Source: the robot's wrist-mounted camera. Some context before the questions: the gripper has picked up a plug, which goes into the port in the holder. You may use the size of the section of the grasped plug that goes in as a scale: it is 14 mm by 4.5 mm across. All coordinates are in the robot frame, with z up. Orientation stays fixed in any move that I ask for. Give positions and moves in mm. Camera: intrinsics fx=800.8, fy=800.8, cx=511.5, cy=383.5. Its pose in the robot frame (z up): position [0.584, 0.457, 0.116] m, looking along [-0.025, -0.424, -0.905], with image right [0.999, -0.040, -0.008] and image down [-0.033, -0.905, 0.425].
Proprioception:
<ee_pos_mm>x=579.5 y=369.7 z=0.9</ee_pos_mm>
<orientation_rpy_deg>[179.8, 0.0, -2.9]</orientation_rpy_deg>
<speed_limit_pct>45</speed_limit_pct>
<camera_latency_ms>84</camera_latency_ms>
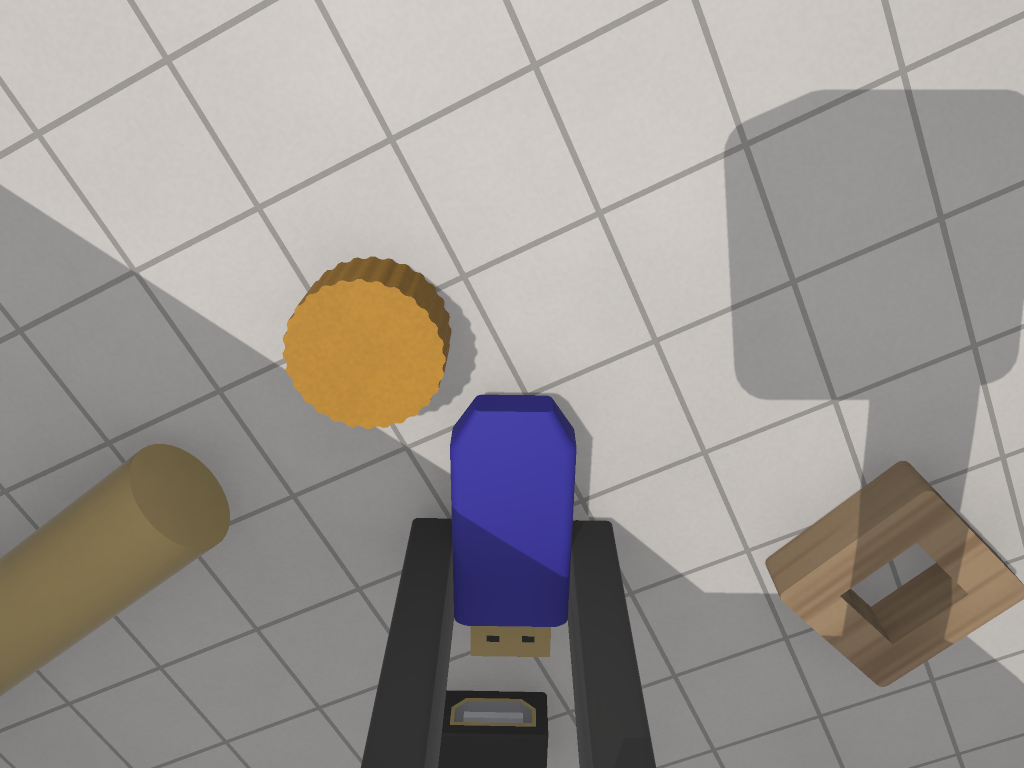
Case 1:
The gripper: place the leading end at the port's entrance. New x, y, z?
x=575.6 y=353.9 z=0.6
